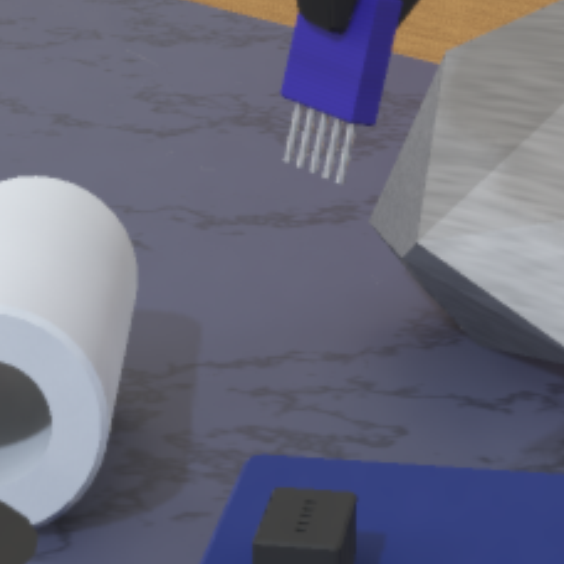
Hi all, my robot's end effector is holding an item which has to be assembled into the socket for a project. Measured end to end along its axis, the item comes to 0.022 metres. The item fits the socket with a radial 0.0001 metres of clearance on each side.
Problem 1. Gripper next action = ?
Tilt the item's top 11 deg left and 4 deg toward the camera, pivoting on its tip. Twist it 43 deg clockwise, as seen from its top. Then push it straight in.

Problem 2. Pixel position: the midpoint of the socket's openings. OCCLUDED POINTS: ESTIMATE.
(305, 515)

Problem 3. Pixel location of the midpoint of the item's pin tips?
(313, 172)

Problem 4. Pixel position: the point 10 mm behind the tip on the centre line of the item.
(331, 88)

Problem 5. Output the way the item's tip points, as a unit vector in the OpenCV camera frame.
[-0.20, 0.97, 0.14]

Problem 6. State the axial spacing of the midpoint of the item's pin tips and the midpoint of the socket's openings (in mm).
41.5 mm

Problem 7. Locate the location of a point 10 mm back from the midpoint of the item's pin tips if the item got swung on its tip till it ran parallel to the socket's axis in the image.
(315, 87)

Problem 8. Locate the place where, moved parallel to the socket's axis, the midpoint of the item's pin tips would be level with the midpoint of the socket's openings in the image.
(306, 515)
